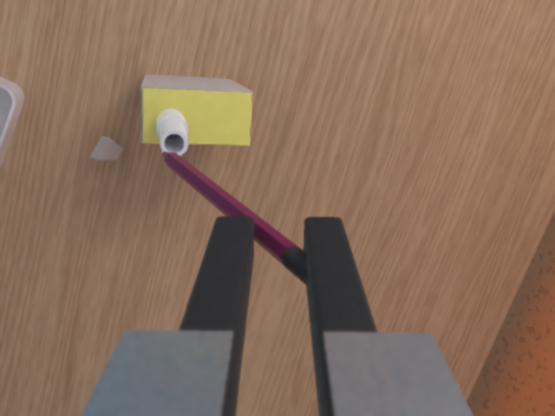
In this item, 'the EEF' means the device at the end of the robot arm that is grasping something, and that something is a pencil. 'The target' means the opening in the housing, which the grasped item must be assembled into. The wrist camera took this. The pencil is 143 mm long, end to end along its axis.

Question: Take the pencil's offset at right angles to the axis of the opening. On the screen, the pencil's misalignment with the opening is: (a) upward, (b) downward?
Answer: (b) downward

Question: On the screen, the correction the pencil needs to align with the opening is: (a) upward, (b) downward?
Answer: (a) upward

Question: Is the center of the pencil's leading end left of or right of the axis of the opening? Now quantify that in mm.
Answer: left, 6.8 mm

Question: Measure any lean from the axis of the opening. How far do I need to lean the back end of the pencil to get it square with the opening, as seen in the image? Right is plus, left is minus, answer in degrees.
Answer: -18.1°

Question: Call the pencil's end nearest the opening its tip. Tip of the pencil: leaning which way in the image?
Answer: Left

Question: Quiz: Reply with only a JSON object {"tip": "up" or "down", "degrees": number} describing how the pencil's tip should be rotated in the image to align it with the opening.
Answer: {"tip": "down", "degrees": 5.1}

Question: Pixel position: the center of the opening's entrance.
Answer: [174, 143]

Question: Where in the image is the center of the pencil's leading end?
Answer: [162, 151]

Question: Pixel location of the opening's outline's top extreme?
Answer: [173, 133]

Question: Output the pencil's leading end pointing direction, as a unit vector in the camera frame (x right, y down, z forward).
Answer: [-0.51, -0.36, 0.78]

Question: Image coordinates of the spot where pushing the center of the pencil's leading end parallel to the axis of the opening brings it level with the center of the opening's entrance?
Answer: [161, 148]

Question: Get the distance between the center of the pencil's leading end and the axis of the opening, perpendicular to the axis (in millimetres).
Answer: 7.3 mm
